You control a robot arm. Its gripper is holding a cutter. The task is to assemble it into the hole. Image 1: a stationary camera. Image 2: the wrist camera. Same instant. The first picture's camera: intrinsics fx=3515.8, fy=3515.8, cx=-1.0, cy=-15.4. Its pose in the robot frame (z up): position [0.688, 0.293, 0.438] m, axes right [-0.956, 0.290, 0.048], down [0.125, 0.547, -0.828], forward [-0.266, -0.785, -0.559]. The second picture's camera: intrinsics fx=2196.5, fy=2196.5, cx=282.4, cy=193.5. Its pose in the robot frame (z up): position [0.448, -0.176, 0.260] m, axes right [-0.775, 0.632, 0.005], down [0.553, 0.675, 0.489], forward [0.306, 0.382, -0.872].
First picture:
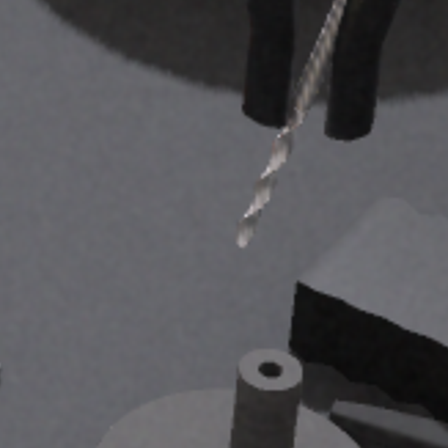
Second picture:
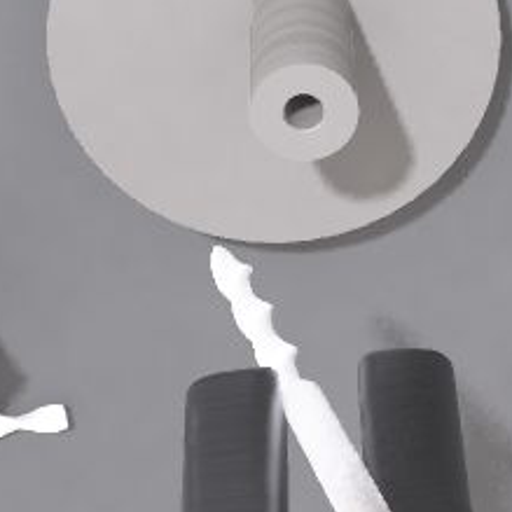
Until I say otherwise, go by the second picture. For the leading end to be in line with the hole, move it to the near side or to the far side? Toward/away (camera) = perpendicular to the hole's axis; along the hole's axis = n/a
Near side
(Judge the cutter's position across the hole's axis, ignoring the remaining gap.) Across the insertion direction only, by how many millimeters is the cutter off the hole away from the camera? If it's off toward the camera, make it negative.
+1 mm
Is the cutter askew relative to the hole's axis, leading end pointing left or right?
Left
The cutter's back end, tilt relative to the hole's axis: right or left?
Right
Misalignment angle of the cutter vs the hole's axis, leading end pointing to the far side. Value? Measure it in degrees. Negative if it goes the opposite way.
8
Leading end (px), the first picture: (240, 241)
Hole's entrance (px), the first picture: (270, 369)
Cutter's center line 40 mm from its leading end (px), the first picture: (331, 36)
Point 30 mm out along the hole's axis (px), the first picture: (288, 220)
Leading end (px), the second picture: (225, 260)
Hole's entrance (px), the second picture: (303, 113)
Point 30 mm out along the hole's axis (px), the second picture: (308, 280)
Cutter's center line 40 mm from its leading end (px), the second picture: (348, 485)
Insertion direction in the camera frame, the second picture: [0.00, -0.49, 0.87]
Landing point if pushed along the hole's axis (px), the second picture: (230, 126)
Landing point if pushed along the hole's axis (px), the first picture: (226, 362)
